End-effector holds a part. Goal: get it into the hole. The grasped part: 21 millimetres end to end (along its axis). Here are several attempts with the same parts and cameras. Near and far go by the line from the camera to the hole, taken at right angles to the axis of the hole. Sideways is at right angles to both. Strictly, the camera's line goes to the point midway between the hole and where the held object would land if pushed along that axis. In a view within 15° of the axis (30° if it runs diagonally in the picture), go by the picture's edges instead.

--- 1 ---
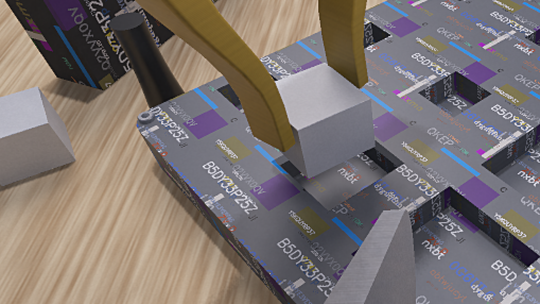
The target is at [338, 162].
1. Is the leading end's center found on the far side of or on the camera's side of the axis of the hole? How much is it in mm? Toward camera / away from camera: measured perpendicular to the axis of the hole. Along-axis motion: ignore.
Far side, 2 mm

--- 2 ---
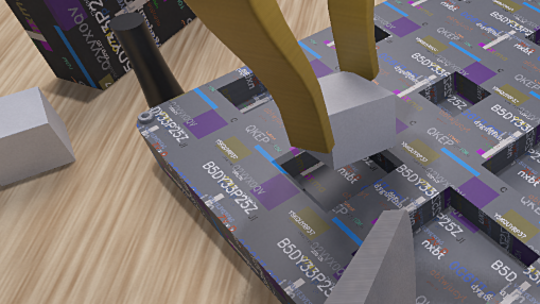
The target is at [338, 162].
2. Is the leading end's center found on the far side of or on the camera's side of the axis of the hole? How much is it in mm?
Far side, 4 mm

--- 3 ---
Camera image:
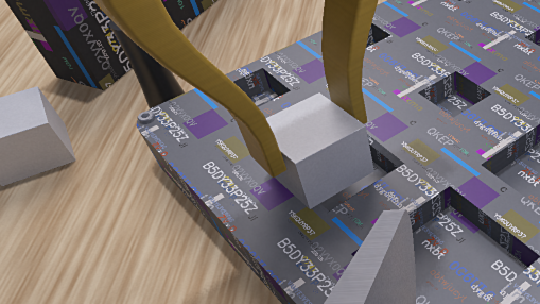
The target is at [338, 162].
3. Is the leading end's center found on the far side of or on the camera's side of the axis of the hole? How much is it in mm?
Camera's side, 4 mm

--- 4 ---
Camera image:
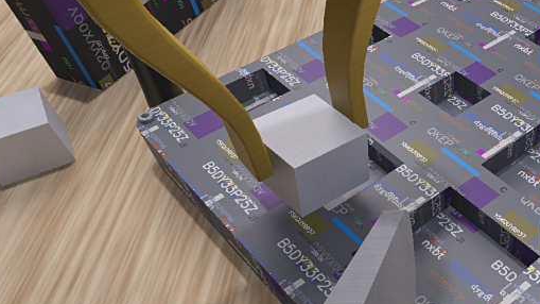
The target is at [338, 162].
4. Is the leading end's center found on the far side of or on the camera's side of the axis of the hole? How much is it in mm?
Camera's side, 14 mm

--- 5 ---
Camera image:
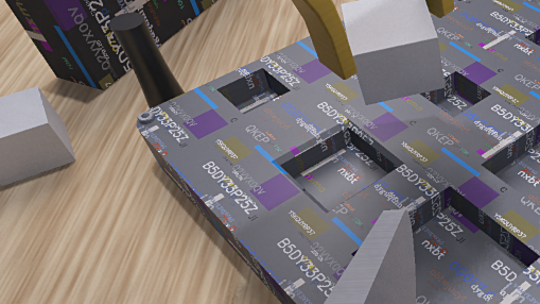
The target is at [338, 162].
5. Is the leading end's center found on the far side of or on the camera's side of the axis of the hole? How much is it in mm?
Far side, 11 mm

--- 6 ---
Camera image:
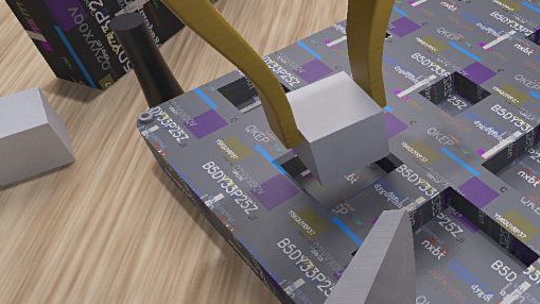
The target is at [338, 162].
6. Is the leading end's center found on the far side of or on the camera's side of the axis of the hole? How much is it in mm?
Far side, 2 mm
